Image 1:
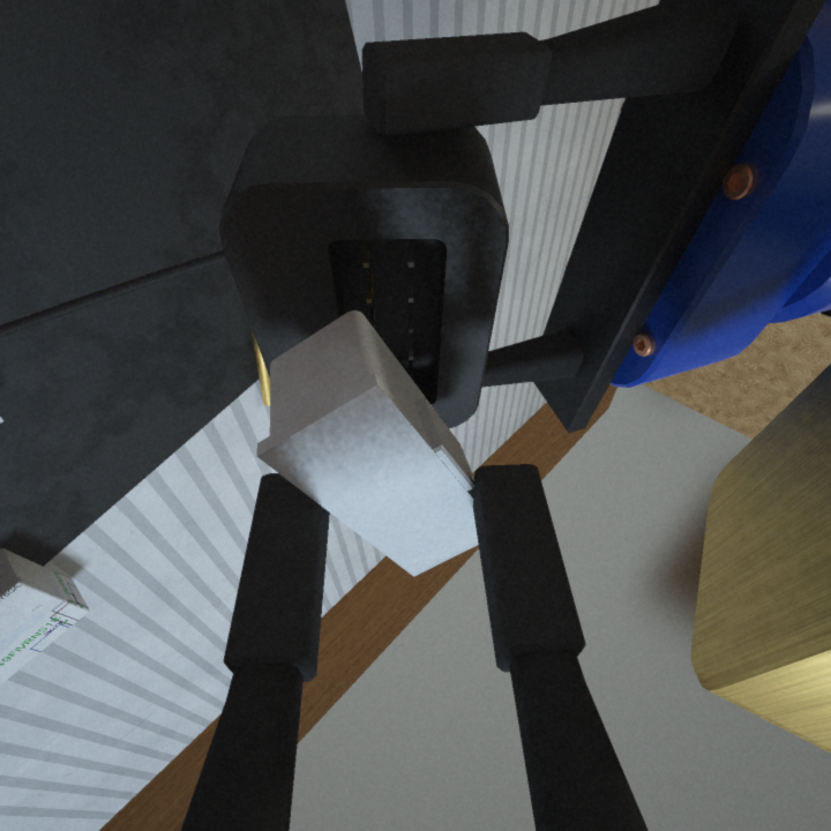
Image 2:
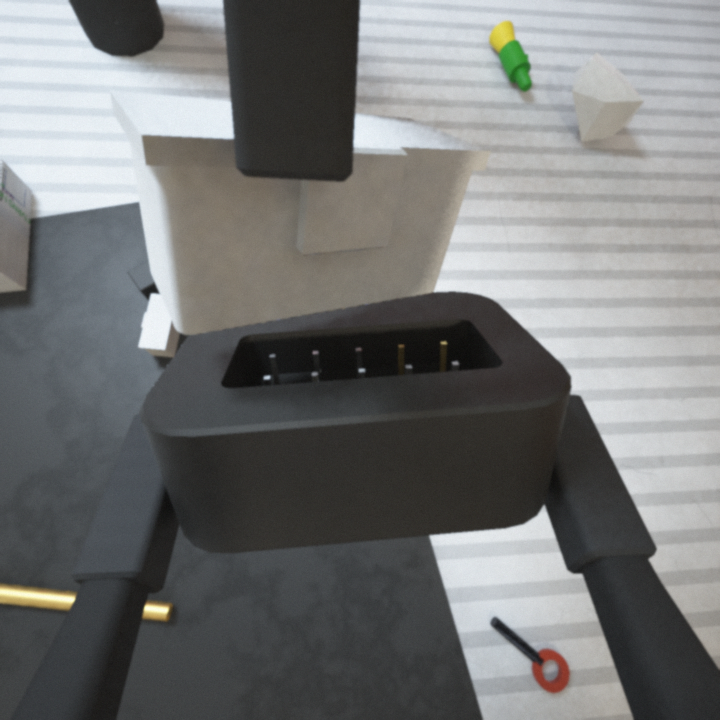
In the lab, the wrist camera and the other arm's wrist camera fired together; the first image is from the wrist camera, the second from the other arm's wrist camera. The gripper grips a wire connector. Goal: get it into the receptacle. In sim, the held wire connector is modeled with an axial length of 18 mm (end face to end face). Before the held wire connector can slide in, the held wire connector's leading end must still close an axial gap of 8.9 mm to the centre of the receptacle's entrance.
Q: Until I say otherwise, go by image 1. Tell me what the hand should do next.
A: Swing the wire connector's rear end 10° to the left and 12° away from the viewer, pivoting on its leading end. Roll it 28° clockwise, as seen from its rear end. Move the wire connector 2.0 mm to the right and 6.6 mm toward the viewer. Then slide it straight in.
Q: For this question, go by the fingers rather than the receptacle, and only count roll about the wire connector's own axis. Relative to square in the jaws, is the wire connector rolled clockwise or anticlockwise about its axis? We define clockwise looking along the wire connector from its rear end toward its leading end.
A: anticlockwise
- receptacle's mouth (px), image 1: (391, 338)
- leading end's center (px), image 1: (377, 410)
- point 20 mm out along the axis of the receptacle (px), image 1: (390, 449)
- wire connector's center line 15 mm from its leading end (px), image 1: (395, 485)
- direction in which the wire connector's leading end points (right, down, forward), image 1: [-0.21, -0.66, 0.72]
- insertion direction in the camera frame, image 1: [-0.02, -0.81, 0.59]
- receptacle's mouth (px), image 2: (359, 349)
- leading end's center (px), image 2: (303, 281)
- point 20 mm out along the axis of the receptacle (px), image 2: (350, 184)
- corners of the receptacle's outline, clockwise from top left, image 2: (241, 334), (468, 318), (507, 367), (217, 389)
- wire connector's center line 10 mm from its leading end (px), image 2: (310, 201)
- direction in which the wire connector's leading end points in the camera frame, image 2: [-0.16, 0.77, 0.62]
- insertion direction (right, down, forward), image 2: [0.05, 0.88, 0.48]
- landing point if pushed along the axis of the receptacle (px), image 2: (311, 345)
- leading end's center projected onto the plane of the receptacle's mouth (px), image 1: (378, 367)
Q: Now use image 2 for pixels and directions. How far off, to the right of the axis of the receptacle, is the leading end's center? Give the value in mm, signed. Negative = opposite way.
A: -6.4
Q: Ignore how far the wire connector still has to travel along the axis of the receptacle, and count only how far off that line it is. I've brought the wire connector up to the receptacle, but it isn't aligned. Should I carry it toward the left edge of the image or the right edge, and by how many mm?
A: The right edge, 6.4 mm
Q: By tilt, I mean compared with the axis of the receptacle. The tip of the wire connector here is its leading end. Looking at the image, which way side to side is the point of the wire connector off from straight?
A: Left
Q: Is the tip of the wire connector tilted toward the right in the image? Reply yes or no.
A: no
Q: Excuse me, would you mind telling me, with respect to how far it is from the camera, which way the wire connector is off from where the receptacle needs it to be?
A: Too far from the camera
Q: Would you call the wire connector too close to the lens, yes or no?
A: No
